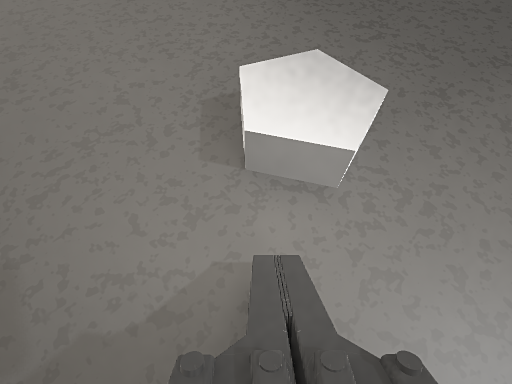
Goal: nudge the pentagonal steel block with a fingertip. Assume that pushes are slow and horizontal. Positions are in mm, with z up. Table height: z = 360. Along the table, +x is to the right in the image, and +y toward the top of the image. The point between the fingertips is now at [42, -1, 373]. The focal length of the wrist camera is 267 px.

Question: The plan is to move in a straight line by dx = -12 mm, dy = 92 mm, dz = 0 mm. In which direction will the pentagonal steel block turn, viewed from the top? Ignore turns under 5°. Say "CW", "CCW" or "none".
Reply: CW
